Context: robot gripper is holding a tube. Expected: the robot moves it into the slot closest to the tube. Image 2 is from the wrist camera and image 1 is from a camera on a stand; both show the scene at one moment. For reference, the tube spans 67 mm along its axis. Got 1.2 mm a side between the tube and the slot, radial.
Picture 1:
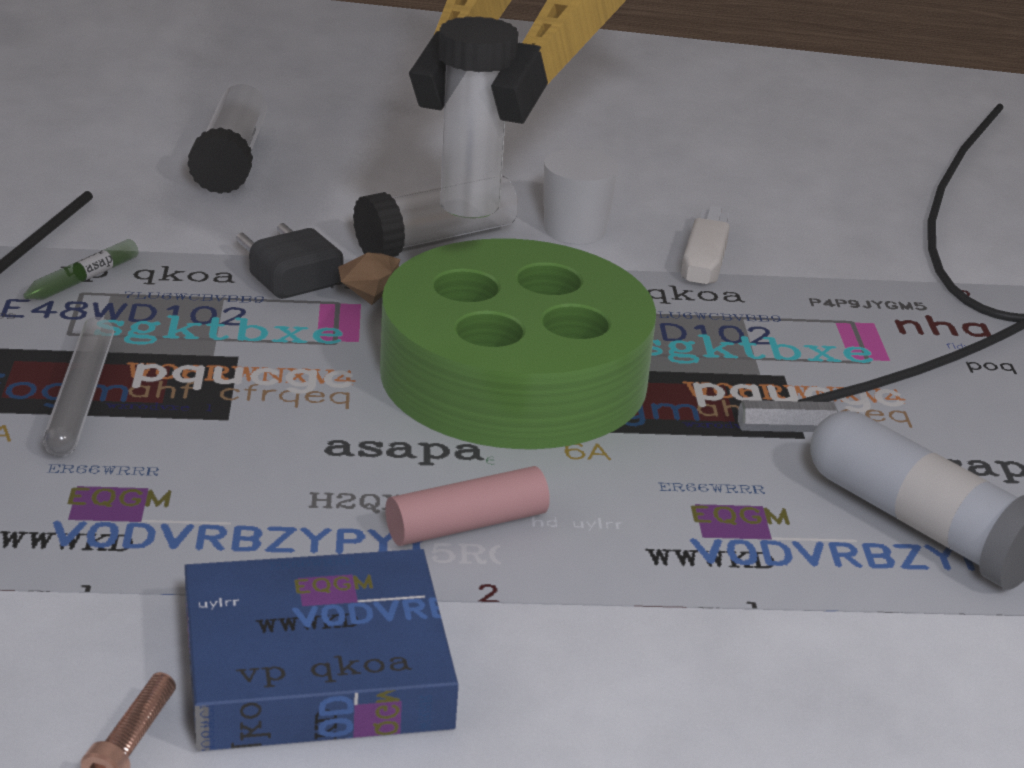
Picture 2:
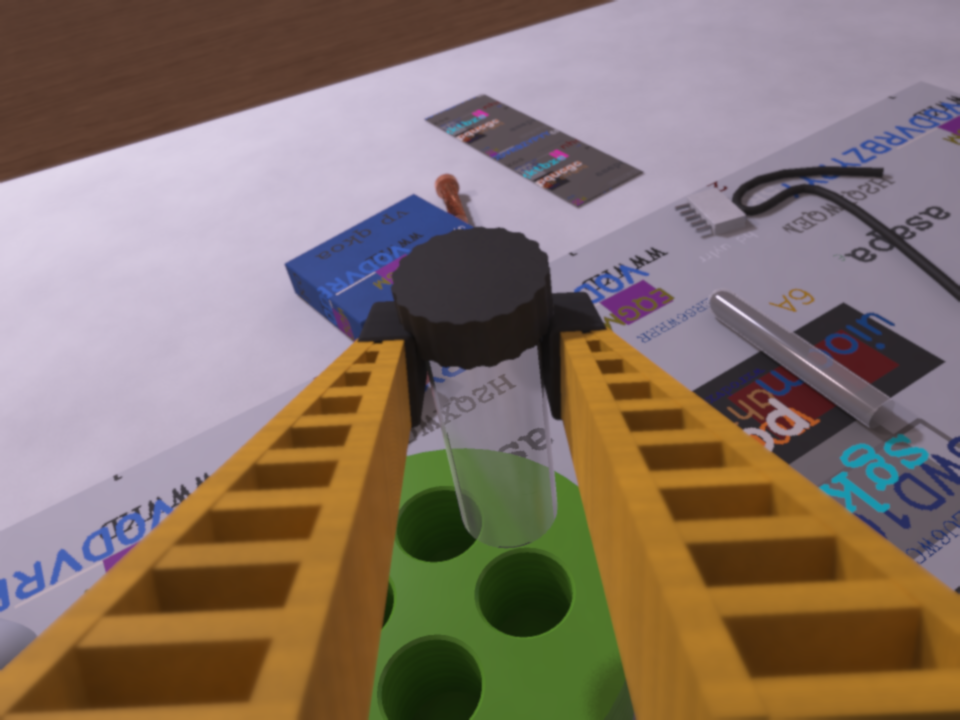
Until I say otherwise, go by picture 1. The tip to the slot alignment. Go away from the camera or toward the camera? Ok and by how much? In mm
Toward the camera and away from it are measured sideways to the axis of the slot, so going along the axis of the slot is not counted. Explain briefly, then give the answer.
Picture 1: tip at (470, 206), slot at (466, 285)
Picture 2: tip at (509, 509), slot at (524, 591)
Let g be the gap along the axis, d the offset away from picture 1's camera, and s the offset to the right in picture 1
s ≈ -0.4 mm
In picture 1 it looks 28.7 mm out along the axis: 0.88 g + 0.48 d = 28.7
In picture 2 it looks 18.0 mm out along the axis: 0.52 g - 0.8 d - 0.31 s = 18.0
Solving: g = 33.1 mm, d = -0.8 mm
=> away, 0.8 mm
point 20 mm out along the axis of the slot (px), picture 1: (469, 237)
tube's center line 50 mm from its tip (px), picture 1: (476, 77)
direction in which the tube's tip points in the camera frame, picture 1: [-0.06, 0.85, 0.52]
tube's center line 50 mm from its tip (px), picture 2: (482, 347)
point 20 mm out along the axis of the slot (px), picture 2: (516, 546)
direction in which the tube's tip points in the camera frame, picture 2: [0.13, 0.73, 0.67]
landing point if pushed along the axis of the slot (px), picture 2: (524, 587)
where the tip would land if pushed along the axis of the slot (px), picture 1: (465, 286)
